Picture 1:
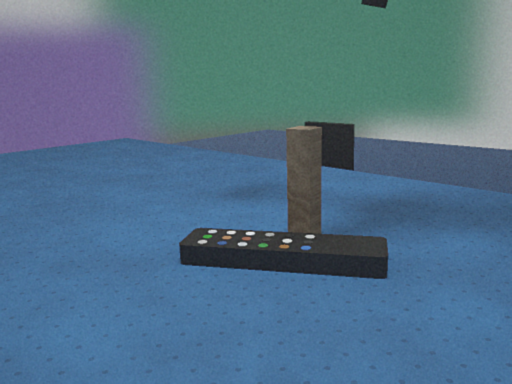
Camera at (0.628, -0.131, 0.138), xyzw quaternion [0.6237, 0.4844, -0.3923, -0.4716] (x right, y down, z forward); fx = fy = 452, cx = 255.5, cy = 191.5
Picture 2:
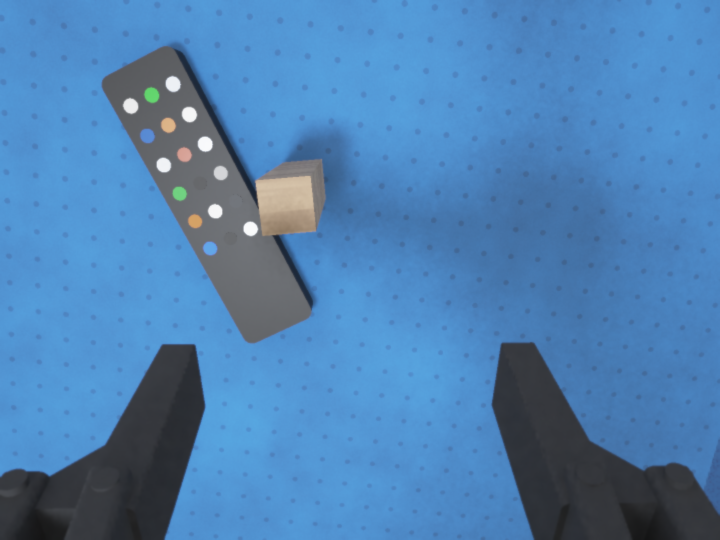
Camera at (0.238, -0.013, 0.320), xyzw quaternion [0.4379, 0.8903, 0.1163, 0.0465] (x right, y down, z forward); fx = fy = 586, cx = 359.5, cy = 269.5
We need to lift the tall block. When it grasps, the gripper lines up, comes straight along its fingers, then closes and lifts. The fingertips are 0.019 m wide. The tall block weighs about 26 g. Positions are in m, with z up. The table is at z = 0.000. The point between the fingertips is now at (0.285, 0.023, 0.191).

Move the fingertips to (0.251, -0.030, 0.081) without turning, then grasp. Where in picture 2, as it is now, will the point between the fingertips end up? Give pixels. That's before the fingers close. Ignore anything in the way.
(296, 119)

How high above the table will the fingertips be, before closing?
0.081 m

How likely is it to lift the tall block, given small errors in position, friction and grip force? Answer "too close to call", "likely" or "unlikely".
unlikely
